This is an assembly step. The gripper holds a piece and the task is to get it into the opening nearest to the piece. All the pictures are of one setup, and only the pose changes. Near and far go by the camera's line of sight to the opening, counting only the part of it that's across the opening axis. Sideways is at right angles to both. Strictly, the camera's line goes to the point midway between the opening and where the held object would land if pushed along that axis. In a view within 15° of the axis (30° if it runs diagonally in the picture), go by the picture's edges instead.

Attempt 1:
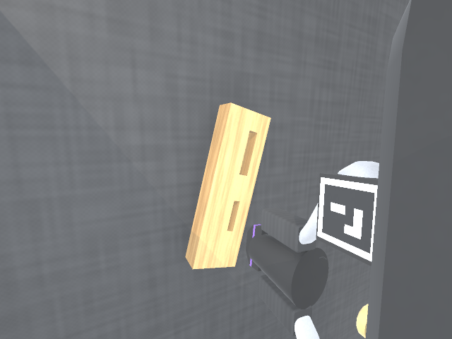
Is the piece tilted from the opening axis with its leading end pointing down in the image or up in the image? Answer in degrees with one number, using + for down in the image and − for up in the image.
5
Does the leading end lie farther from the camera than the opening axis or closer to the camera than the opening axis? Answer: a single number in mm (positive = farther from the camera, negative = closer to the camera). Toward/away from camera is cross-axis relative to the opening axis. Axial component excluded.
-6.2
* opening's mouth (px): (233, 216)
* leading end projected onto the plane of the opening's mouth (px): (221, 218)
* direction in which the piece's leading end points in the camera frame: [-0.51, -0.08, 0.85]

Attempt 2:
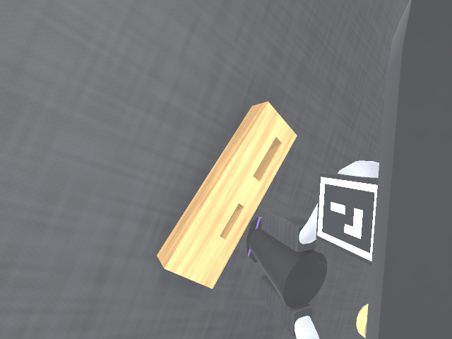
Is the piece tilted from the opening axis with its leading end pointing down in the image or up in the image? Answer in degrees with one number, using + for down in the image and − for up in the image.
-10
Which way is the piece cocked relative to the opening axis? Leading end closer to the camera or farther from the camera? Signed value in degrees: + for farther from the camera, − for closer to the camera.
0
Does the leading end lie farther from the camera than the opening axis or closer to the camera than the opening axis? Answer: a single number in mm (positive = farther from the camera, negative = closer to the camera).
4.1
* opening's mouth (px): (232, 221)
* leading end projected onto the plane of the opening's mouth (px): (237, 224)
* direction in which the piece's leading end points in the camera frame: [-0.43, -0.22, 0.88]
